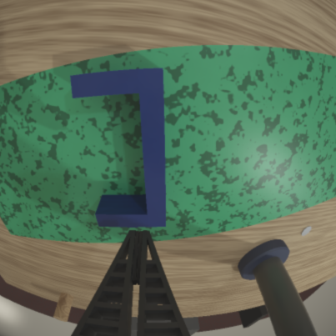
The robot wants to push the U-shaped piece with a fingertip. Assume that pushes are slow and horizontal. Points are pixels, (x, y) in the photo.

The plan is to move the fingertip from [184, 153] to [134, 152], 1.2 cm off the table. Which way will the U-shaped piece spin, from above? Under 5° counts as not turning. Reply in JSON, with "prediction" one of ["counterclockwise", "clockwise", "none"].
{"prediction": "none"}
